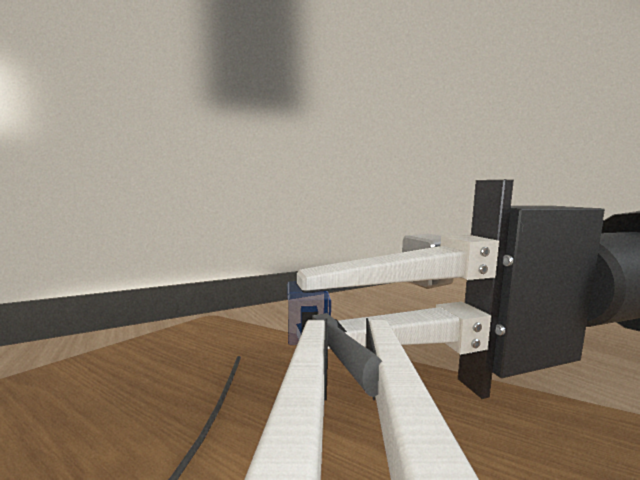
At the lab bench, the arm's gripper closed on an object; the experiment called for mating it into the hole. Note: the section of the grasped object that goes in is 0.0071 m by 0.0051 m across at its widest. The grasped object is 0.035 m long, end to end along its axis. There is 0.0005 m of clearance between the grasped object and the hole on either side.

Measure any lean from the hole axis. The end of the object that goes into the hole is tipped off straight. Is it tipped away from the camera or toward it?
away

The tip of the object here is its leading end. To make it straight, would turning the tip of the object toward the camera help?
Yes

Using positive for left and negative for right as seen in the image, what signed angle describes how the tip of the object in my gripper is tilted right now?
14°

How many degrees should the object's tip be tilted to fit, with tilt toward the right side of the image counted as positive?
14°

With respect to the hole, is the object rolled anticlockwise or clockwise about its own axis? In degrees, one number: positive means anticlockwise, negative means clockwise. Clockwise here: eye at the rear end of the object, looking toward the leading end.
2

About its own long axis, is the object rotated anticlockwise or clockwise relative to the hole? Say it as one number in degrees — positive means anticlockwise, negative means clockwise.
2

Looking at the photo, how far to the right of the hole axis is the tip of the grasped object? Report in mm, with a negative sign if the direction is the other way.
3.2

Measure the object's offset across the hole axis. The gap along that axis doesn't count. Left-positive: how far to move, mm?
3.2 mm

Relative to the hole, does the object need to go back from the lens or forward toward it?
Back from the lens, 3.4 mm.
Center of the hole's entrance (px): (309, 322)
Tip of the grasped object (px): (319, 324)
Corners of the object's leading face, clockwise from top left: (312, 315), (326, 312), (327, 333), (312, 336)
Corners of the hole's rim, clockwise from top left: (301, 312), (318, 311), (318, 332), (301, 333)
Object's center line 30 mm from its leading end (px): (362, 365)
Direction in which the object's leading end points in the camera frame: [-0.37, -0.07, 0.93]
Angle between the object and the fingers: 24°
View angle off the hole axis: 25°
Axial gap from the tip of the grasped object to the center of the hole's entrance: 10.8 mm
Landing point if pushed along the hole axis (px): (316, 311)
